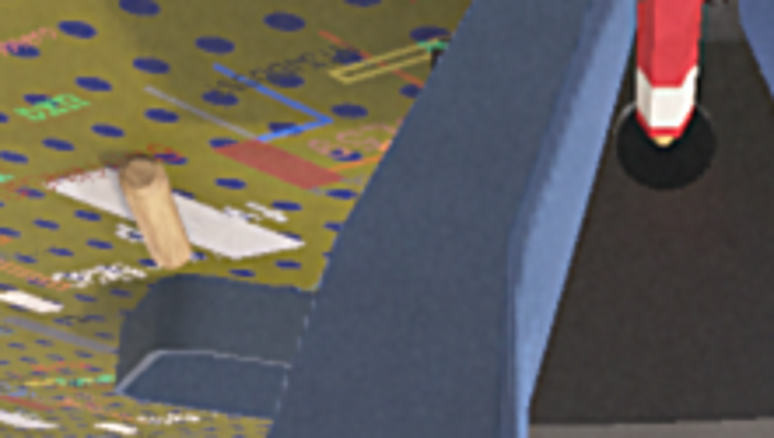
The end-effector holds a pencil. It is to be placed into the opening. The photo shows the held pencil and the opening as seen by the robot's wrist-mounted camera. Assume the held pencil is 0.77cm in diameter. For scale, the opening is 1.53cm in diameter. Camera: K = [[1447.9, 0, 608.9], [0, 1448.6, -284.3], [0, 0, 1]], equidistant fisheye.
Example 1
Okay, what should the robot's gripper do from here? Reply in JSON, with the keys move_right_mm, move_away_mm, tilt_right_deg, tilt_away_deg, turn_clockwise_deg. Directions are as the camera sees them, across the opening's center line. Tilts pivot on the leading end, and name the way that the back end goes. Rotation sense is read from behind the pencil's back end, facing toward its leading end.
{"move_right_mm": 0.4, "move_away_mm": 1.0, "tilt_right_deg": 0, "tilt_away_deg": 0, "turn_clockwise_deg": 0}

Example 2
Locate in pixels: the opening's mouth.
(664, 141)

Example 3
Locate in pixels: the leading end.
(661, 143)

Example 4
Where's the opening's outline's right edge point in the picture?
(715, 143)

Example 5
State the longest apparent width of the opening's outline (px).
101 px

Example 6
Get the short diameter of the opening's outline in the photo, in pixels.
92 px

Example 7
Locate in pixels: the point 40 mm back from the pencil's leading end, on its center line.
(668, 29)

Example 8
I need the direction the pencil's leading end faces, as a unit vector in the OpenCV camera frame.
[0.01, 0.62, 0.79]

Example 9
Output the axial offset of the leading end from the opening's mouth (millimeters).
2 mm

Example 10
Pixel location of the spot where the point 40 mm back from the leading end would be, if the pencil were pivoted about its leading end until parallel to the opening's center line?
(667, 29)

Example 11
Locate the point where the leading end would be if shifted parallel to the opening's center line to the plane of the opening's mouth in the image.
(661, 147)
